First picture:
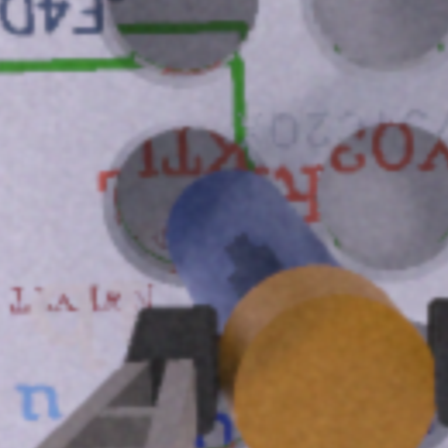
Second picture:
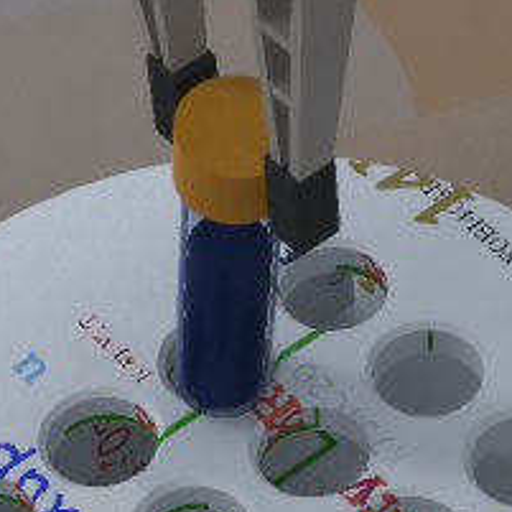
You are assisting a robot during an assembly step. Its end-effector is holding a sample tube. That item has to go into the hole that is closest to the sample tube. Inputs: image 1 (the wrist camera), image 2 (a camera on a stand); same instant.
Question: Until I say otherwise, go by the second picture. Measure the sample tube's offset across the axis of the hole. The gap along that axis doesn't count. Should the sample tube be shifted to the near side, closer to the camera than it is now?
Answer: No

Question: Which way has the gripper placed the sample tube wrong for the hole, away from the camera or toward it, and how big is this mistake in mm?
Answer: Toward the camera, 5.2 mm.

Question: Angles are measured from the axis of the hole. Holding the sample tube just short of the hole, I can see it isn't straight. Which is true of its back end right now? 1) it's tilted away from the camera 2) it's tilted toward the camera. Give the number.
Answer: 2

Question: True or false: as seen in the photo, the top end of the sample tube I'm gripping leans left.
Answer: False

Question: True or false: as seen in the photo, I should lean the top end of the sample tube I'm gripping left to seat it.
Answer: True
